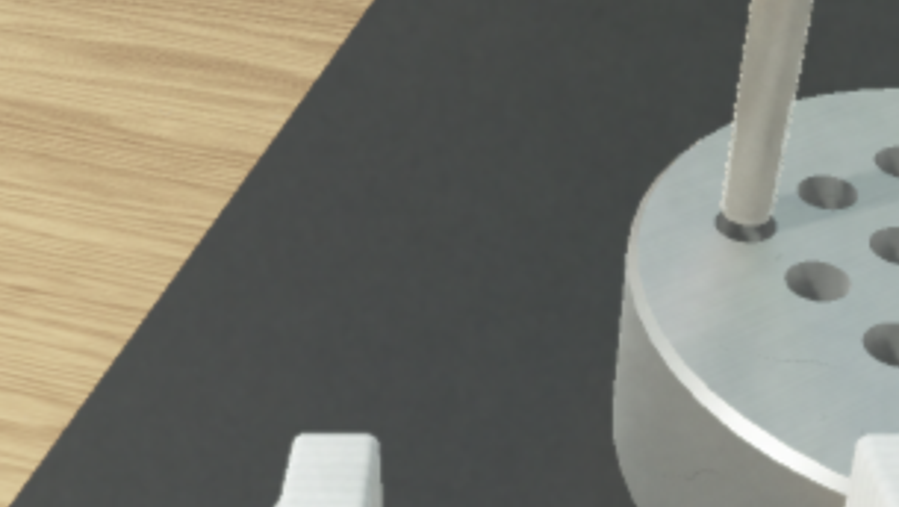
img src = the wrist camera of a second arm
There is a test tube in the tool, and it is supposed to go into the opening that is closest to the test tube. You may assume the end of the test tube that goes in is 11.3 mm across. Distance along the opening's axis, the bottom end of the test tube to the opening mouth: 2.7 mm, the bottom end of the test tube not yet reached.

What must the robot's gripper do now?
It's lined up and straight, so push it straight in.
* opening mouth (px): [745, 224]
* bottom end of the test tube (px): [746, 211]
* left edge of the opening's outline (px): [714, 219]
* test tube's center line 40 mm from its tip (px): [775, 39]
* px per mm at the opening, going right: 4.7
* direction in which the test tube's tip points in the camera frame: [0.00, 0.71, 0.70]
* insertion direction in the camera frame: [0.00, 0.72, 0.70]
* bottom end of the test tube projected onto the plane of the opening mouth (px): [745, 222]
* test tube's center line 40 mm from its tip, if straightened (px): [775, 39]
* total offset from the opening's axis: 1 mm
